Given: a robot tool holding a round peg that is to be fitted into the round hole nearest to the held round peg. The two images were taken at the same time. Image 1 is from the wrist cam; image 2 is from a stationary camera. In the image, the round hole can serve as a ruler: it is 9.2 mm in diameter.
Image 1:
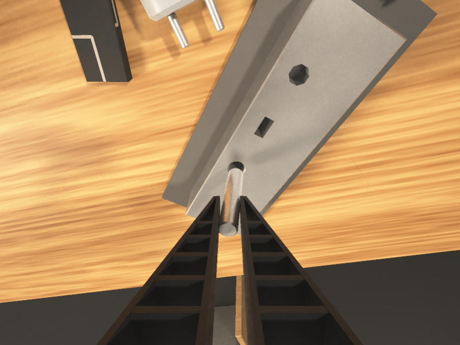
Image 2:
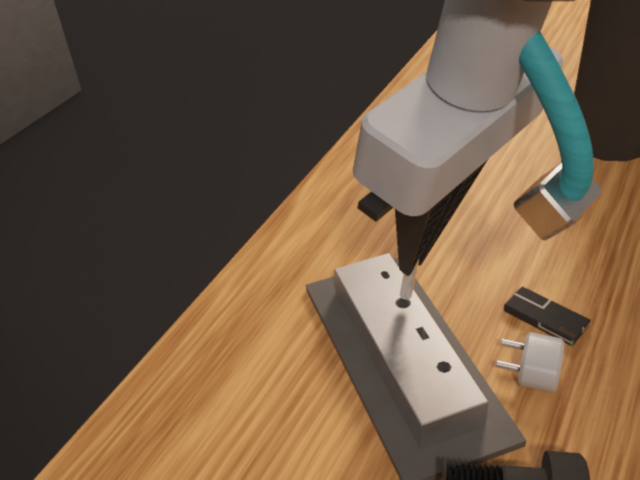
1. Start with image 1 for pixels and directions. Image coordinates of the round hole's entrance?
(236, 168)

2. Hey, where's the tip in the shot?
(235, 174)

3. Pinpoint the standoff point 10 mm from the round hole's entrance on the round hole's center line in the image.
(236, 179)

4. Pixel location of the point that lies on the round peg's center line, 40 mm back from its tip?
(228, 223)

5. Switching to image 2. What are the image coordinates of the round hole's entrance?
(403, 302)

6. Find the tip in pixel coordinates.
(405, 295)

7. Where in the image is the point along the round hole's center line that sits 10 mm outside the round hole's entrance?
(403, 292)

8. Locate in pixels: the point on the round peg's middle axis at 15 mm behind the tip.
(408, 279)

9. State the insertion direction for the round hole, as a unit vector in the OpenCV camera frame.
[0.06, 0.76, 0.64]

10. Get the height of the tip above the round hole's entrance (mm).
7.7 mm

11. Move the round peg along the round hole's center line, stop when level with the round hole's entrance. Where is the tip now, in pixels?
(405, 303)

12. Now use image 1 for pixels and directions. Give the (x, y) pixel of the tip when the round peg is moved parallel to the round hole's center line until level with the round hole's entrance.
(236, 166)

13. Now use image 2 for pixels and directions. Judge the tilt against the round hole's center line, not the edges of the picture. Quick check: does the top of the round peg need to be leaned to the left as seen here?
Yes.

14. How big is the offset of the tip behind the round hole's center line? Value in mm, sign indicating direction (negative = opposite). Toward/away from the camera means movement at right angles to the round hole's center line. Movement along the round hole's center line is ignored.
-0.9

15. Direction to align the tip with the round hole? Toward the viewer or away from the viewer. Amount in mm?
Away, 0.9 mm

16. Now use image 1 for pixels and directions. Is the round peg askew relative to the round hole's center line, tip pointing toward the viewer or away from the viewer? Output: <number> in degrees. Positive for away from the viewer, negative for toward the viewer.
6.0

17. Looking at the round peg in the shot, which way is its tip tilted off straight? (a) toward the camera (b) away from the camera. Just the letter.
b
